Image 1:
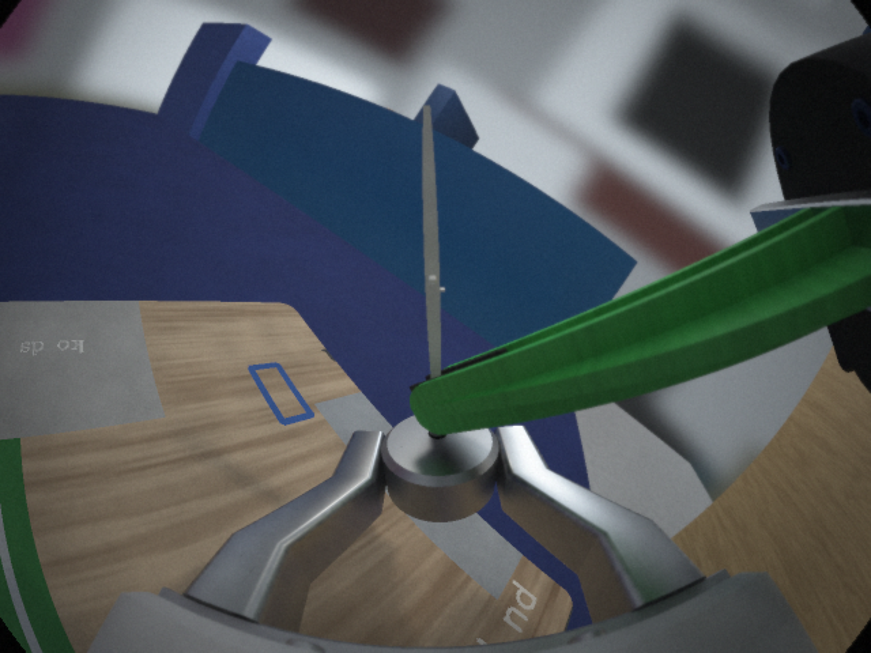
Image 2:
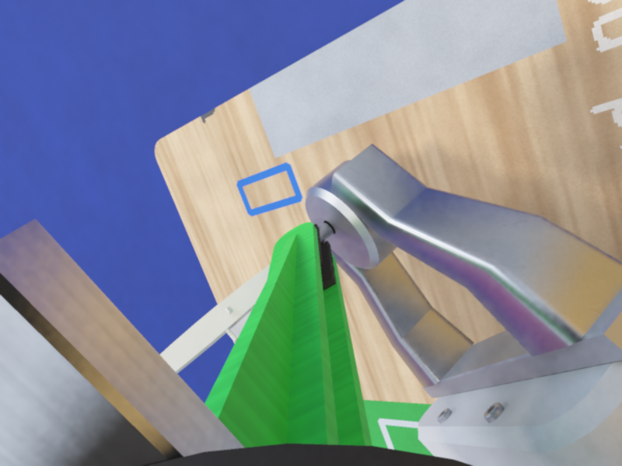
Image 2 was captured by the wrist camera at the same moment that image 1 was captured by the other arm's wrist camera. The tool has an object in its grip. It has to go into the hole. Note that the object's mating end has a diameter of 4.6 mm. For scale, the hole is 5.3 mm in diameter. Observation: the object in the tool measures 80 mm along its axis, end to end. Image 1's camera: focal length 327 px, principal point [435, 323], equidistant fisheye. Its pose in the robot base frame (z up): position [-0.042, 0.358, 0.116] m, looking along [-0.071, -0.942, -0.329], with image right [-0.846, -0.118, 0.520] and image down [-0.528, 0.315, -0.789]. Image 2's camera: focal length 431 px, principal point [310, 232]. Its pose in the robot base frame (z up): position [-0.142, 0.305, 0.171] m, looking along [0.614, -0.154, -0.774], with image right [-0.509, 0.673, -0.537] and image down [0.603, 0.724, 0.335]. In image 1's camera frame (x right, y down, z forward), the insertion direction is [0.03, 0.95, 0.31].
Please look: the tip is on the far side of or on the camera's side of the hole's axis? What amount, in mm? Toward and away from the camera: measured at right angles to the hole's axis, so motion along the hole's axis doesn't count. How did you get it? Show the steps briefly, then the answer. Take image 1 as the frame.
Image 1: tip at [437, 431], hole at [437, 433]
Image 2: tip at [328, 228], hole at [329, 227]
Let g be the gap along the axis, d the offset away from image 1's camera, and s the offset to the right in image 1
s ≈ 0.0 mm
In image 1 it looks 0.4 mm out along the axis: 0.79 g + 0.61 d = 0.4
In image 2 it looks 0.0 mm across the axis (down is positive): -0.96 d - 0.27 s = 0.0
Solving: g = 0.5 mm, d = 0.0 mm
Answer: 0.0 mm
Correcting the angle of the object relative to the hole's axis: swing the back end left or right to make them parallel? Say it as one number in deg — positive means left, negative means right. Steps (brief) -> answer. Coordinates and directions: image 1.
Tip at [437, 431]
50 mm back along its center line: [431, 240]
If it were straight, that would be at [431, 240]
The difference has a component of 0.0 px right
At about 4.59 px/mm, that's 0.0 / 4.59 = 0.0 mm
Its back end leans asin(0.0 / 50) = 0° that way
Answer: 0
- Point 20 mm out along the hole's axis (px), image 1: [435, 368]
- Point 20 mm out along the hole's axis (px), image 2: [280, 268]
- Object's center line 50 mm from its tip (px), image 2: [196, 340]
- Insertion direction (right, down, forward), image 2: [0.73, -0.61, 0.31]
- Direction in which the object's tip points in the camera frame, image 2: [0.73, -0.61, 0.31]
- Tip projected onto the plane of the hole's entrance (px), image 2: [329, 227]
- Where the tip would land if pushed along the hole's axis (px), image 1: [437, 433]
